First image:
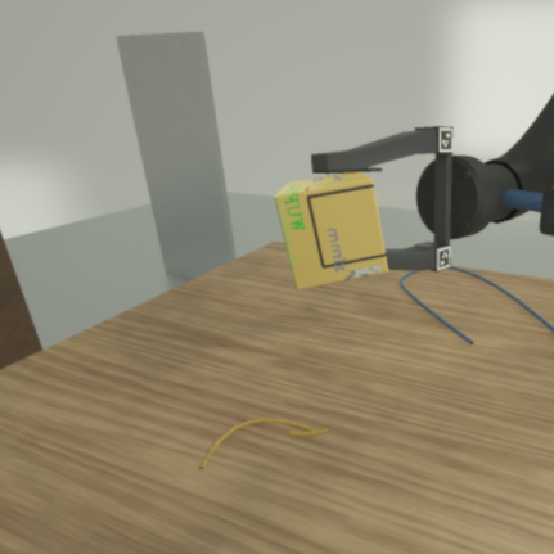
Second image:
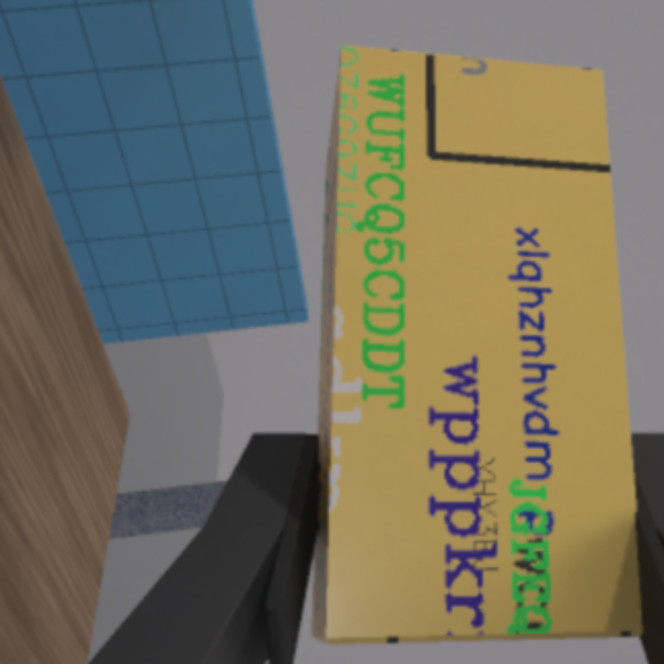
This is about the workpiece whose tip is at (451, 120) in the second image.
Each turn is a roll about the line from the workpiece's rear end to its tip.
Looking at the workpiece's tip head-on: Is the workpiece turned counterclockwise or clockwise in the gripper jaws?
Counterclockwise
